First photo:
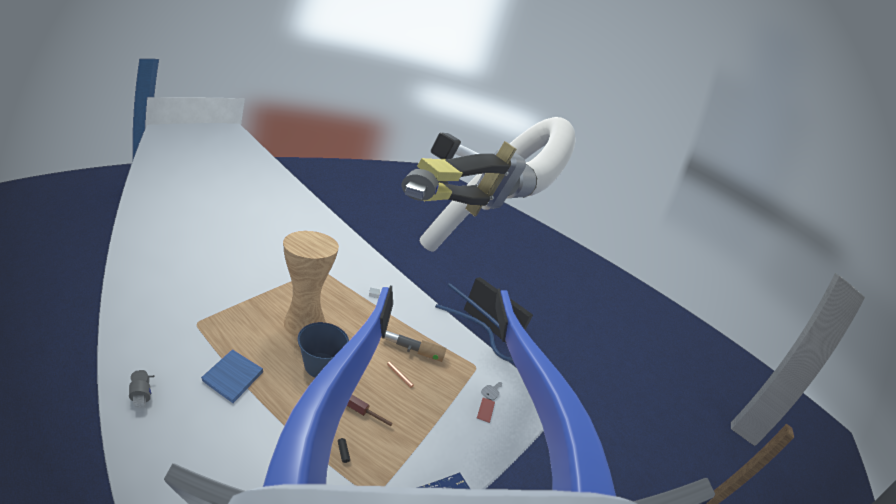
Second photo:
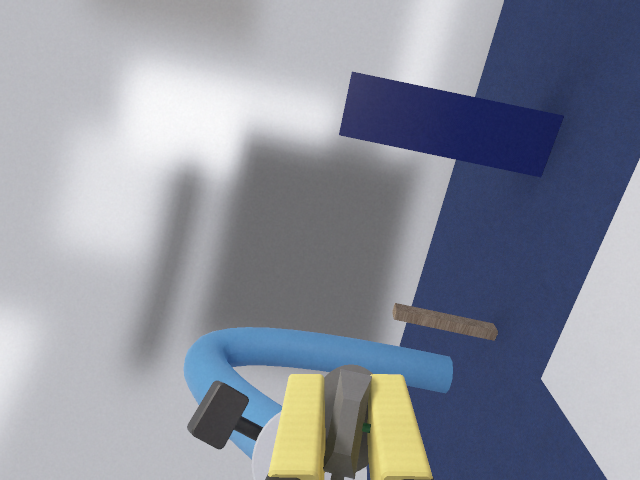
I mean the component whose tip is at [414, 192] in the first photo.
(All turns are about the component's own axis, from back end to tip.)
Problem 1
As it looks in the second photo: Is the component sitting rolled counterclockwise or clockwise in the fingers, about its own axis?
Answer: Clockwise

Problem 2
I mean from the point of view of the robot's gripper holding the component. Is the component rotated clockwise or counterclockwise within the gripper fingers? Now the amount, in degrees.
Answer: Clockwise, 12°

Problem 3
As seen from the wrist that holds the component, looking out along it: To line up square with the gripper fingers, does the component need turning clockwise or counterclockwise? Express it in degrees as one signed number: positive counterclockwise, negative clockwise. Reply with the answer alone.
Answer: 12

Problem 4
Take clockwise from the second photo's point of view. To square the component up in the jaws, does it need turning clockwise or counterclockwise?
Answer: Counterclockwise
